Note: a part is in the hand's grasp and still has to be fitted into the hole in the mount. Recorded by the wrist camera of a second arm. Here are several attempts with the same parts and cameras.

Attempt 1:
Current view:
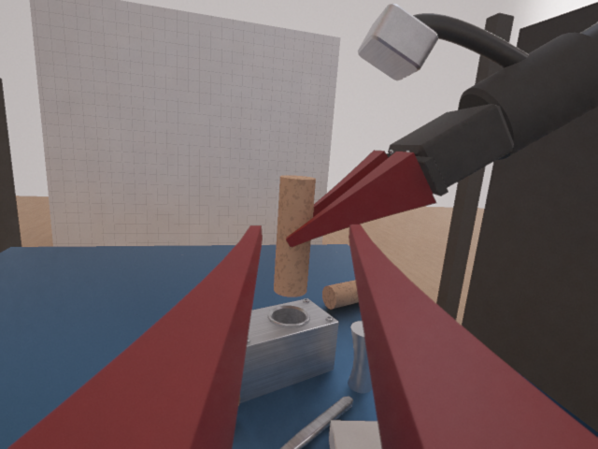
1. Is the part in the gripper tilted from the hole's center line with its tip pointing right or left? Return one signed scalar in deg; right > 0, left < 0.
0.0

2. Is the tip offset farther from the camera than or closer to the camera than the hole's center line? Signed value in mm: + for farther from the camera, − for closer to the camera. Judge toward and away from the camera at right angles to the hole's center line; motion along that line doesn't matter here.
-0.1
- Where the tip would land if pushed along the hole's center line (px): (288,314)
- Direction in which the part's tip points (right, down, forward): [-0.07, 0.97, 0.23]

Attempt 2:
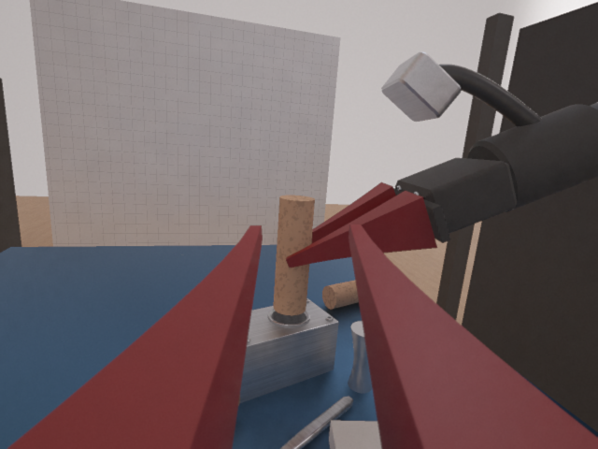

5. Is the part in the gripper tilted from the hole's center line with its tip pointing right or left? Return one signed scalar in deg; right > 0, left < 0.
0.0

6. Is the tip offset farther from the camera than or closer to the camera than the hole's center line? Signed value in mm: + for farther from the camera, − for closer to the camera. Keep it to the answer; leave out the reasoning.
0.0
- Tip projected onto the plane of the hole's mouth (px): (289,314)
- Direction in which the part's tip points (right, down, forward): [-0.07, 0.97, 0.23]

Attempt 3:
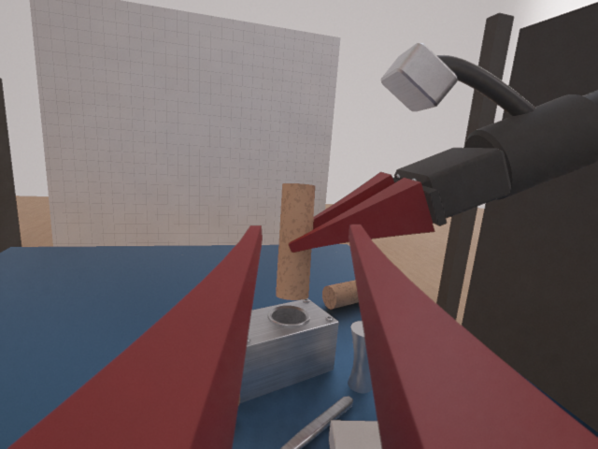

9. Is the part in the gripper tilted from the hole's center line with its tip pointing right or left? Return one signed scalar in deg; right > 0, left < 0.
0.6

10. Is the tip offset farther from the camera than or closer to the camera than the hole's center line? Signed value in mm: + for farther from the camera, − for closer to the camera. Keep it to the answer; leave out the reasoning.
1.8
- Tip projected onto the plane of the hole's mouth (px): (291,313)
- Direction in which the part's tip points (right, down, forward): [-0.06, 1.00, 0.03]

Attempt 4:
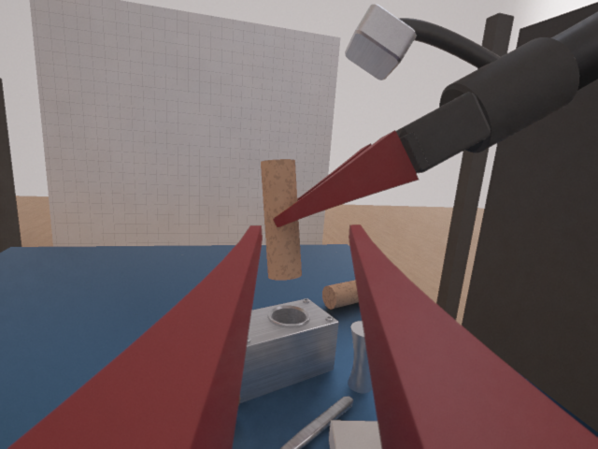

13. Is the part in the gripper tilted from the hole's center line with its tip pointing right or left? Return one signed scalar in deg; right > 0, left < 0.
7.3

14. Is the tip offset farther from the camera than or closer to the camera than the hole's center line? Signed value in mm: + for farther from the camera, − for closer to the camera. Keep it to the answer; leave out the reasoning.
-0.3
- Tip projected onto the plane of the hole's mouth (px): (282,314)
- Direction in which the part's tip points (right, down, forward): [0.06, 0.99, 0.09]
